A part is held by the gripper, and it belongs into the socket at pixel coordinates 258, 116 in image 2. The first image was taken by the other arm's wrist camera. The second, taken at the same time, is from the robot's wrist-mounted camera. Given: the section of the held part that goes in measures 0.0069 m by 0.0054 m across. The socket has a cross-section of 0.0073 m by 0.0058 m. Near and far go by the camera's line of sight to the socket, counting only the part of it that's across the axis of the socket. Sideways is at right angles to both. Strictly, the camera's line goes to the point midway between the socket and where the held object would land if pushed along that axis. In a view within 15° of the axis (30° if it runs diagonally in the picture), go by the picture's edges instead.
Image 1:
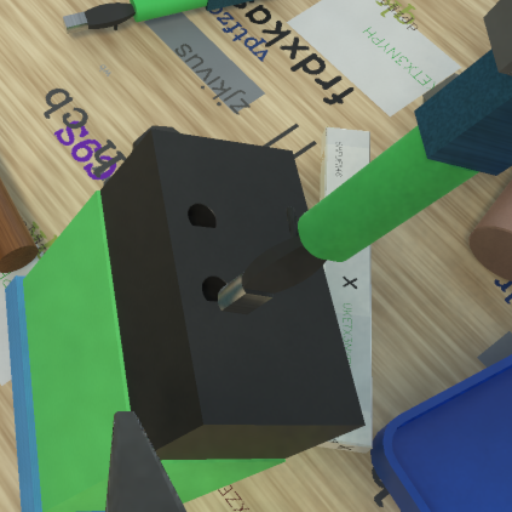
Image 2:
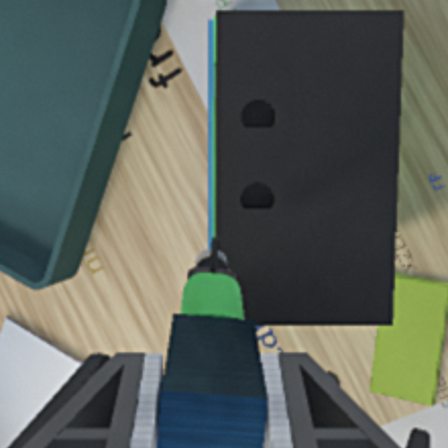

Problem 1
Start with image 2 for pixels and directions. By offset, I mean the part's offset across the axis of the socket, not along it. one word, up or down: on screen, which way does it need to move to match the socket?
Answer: up
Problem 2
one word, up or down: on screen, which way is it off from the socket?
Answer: down
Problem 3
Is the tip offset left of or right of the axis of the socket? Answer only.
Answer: left
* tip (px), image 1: [232, 303]
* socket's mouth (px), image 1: [202, 217]
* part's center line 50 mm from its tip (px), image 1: [423, 166]
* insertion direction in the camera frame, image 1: [-0.38, 0.47, 0.80]
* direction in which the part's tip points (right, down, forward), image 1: [-0.38, 0.46, 0.80]
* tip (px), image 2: [211, 264]
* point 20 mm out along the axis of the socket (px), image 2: [262, 122]
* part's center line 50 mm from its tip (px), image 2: [211, 330]
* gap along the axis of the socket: 18 mm
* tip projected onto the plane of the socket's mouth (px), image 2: [211, 248]
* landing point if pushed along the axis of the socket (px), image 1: [184, 338]
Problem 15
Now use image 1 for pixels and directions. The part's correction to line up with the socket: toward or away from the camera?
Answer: Away
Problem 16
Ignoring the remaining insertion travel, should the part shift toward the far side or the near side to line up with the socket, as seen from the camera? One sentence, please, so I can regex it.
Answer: It should shift toward the far side.
